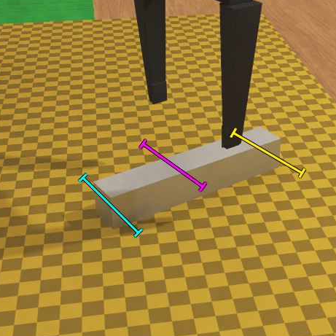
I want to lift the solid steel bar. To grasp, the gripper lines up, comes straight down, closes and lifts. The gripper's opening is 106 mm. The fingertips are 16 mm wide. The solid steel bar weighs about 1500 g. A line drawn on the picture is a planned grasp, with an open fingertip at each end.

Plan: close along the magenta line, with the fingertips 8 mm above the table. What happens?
A finger hits the solid steel bar on the way in.
